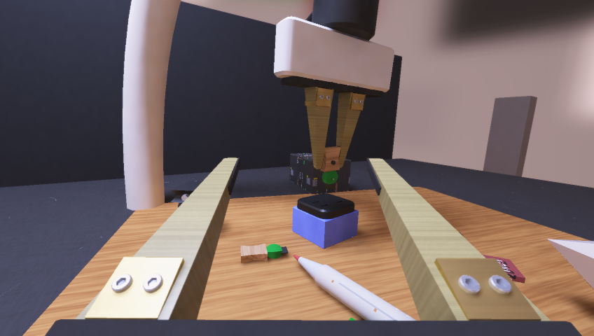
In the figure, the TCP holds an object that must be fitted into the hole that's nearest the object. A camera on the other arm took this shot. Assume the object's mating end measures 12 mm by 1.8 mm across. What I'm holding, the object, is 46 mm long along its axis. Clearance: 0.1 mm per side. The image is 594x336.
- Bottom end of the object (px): [329, 188]
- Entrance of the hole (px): [325, 205]
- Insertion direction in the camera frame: [-0.03, 0.98, 0.18]
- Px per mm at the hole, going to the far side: 0.3
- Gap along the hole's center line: 20.4 mm
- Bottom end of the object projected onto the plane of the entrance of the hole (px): [328, 205]

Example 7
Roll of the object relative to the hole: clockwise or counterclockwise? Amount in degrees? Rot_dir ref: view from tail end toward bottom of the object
Hard to tell from this view: somewhere between 24° clockwise and 19° counterclockwise. A closer look or another angle would help.

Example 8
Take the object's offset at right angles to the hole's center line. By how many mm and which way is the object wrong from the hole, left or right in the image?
4.0 mm right

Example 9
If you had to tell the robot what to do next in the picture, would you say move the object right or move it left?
I'd say move it left.

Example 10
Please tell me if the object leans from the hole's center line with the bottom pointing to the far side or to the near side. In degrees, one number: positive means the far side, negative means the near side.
4

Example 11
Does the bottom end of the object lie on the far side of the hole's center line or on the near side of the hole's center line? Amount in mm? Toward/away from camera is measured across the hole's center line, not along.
Hard to tell from this view: somewhere between 13.0 mm to the near side and 2.0 mm to the far side. I'd look again from closer, or from another side.

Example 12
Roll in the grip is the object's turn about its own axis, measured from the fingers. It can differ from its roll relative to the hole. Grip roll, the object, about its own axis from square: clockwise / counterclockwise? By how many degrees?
Unclear from this view: somewhere between 11° clockwise and 32° counterclockwise. A closer look or another angle would help.
